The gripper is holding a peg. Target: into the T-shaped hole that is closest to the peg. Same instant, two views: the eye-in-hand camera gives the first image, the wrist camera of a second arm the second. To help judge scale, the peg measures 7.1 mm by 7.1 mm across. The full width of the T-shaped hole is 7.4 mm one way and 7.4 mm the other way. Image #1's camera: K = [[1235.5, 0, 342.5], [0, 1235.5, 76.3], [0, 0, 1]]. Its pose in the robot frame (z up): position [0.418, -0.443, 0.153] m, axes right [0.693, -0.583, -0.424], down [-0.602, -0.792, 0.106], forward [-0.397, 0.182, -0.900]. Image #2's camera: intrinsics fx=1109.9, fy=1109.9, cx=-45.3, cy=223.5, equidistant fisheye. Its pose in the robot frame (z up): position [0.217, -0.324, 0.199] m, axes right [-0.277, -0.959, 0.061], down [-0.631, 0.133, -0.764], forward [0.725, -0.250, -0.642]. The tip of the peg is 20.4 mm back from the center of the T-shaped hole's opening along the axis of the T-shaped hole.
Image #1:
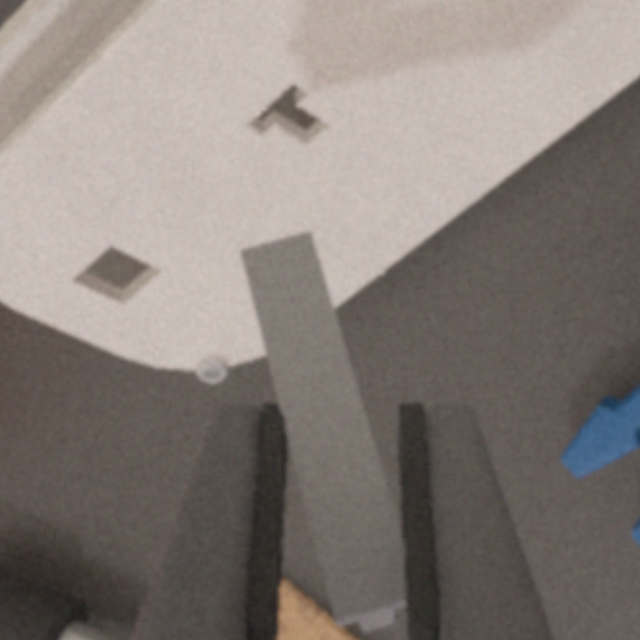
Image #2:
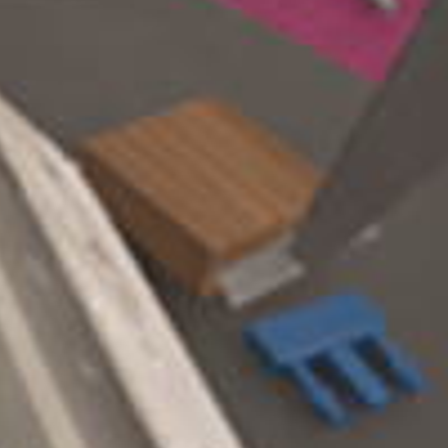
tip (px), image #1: x=278, y=255
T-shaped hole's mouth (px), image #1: x=295, y=121
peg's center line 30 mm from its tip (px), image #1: x=363, y=562
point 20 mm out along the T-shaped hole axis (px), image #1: x=315, y=257
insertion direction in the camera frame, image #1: [-0.13, -0.65, 0.75]
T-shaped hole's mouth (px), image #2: x=154, y=351
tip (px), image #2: x=225, y=291
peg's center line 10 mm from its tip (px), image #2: x=268, y=269
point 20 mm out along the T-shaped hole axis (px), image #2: x=227, y=294
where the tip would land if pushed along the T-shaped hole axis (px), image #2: x=149, y=351
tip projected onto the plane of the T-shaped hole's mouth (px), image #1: x=262, y=116

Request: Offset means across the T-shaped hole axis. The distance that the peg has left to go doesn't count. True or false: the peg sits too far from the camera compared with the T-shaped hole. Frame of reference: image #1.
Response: False

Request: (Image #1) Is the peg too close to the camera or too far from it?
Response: Too close

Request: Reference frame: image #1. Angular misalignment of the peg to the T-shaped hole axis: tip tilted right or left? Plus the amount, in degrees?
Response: left, 8 degrees

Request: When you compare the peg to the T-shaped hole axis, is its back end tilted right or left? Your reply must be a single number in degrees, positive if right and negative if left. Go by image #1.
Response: +8

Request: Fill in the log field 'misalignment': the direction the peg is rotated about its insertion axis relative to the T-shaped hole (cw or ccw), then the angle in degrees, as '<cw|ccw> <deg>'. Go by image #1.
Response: cw 40

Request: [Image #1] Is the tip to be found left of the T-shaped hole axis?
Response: yes

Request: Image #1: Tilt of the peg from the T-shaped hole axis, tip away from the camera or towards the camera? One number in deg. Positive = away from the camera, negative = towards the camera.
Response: -14
